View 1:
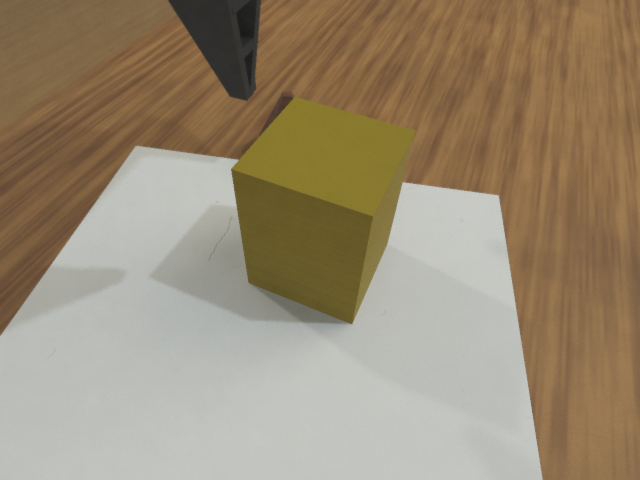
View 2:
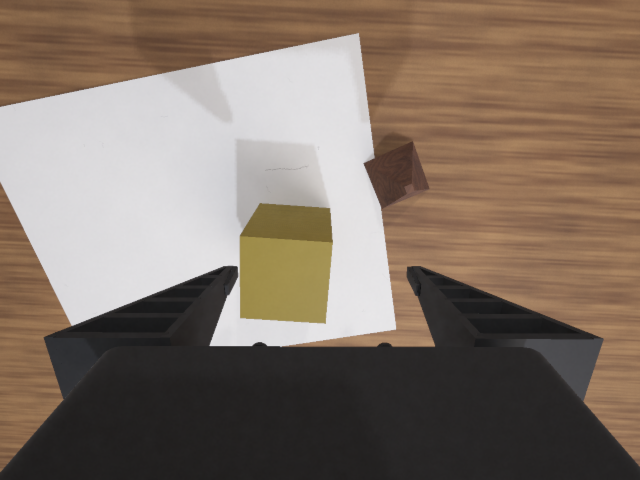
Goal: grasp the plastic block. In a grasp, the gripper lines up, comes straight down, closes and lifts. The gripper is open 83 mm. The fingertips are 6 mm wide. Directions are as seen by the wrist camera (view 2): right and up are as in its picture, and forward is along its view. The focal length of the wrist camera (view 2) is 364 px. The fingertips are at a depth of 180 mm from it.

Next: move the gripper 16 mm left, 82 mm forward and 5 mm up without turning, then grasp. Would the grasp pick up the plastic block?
Yes.

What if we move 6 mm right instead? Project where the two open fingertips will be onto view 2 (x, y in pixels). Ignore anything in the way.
(250, 271) and (419, 271)

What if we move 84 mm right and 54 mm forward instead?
(388, 263) and (517, 264)

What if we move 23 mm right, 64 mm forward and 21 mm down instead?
(294, 293) and (418, 294)

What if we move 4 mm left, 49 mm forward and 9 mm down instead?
(248, 278) and (381, 279)
